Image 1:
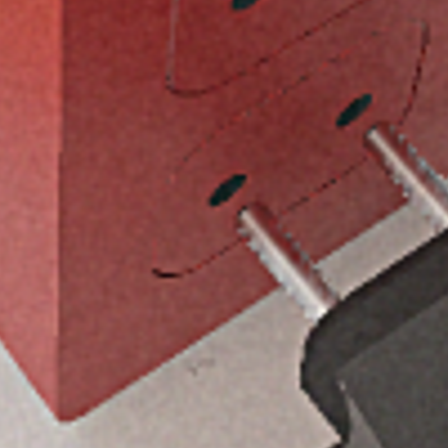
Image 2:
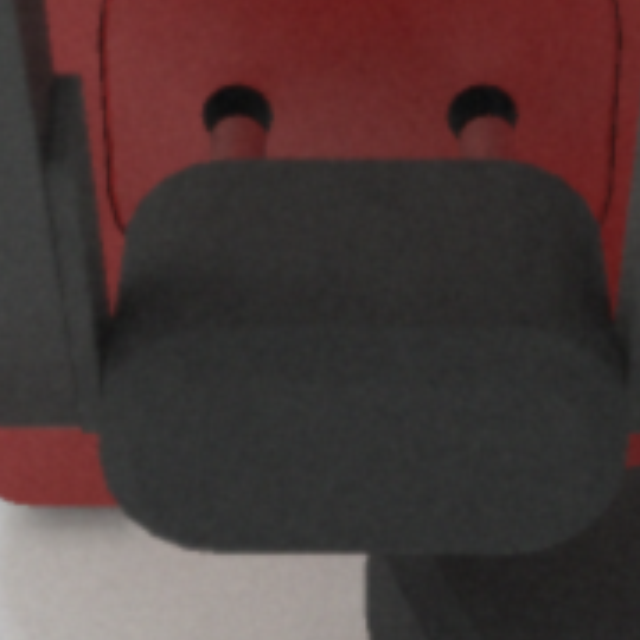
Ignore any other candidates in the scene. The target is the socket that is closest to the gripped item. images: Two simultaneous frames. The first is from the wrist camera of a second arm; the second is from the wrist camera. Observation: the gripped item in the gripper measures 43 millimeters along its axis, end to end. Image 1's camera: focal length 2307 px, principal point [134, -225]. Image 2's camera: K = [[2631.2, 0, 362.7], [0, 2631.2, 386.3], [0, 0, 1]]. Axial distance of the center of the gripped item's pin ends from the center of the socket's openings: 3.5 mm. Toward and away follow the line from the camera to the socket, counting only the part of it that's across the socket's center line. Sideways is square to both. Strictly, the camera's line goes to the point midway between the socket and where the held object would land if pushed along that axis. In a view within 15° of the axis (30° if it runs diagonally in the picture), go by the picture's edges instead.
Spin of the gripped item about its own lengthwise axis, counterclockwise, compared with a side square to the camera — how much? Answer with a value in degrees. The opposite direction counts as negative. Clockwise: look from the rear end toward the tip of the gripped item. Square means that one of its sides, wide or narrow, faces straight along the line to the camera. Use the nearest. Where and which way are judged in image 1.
-23
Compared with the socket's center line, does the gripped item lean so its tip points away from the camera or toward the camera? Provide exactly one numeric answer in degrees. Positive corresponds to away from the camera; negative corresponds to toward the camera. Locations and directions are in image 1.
0
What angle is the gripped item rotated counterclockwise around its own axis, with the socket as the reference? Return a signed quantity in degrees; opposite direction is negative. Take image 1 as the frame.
0
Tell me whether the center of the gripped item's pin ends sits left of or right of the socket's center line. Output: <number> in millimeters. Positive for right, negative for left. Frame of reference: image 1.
0.2
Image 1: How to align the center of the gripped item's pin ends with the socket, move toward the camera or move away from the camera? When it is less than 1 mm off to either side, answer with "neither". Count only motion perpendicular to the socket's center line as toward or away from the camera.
neither
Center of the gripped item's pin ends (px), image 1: [311, 171]
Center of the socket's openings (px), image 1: [291, 150]
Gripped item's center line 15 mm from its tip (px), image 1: [392, 267]
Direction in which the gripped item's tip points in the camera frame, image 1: [-0.58, -0.64, 0.50]
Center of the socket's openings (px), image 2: [359, 115]
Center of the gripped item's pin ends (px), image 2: [363, 138]
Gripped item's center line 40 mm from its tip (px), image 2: [363, 436]
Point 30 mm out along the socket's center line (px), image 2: [359, 322]
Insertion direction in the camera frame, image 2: [0.00, -0.55, 0.83]
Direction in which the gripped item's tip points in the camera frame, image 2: [0.00, -0.55, 0.83]
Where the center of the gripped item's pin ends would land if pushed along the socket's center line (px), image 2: [363, 117]
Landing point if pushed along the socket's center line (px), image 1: [292, 149]
